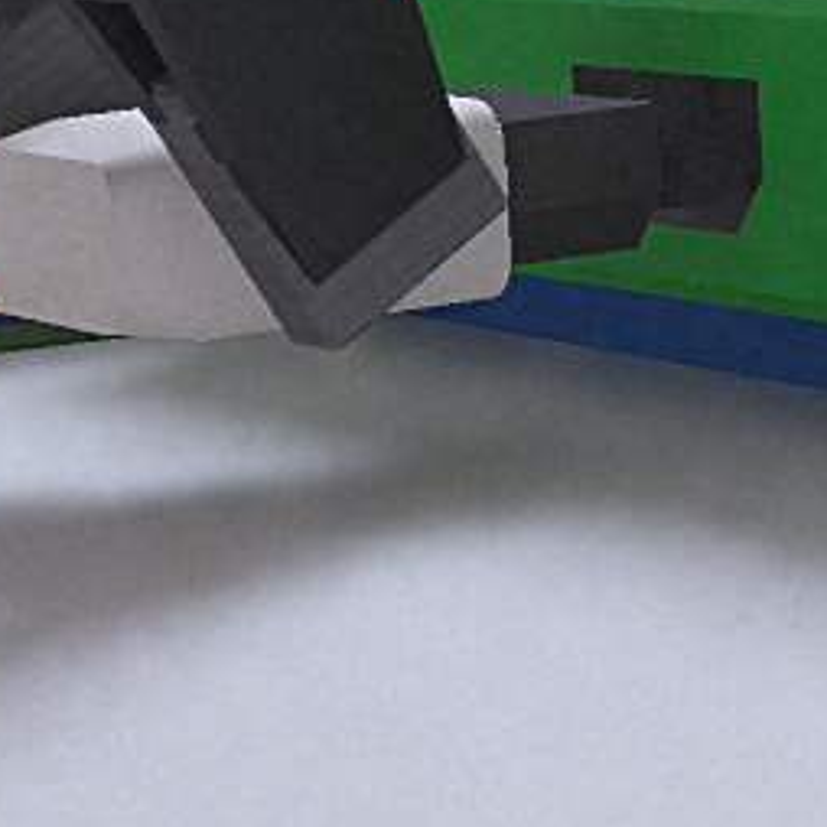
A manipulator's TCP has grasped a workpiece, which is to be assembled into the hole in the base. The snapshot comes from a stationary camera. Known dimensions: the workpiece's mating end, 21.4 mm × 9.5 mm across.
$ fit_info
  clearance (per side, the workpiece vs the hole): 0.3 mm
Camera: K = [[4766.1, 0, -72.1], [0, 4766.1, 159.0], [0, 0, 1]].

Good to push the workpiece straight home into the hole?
Yes. It's lined up and straight, so push it straight in.

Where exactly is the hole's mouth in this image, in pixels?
[666, 149]

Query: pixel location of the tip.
[573, 166]

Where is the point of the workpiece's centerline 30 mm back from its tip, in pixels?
[163, 222]

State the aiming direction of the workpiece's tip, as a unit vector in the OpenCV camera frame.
[0.91, -0.12, 0.40]

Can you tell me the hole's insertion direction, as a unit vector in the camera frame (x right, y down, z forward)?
[0.91, -0.11, 0.40]

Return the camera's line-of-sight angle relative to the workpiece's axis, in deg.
59°

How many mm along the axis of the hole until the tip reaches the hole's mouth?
7 mm

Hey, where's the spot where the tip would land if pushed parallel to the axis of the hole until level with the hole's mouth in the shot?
[666, 153]
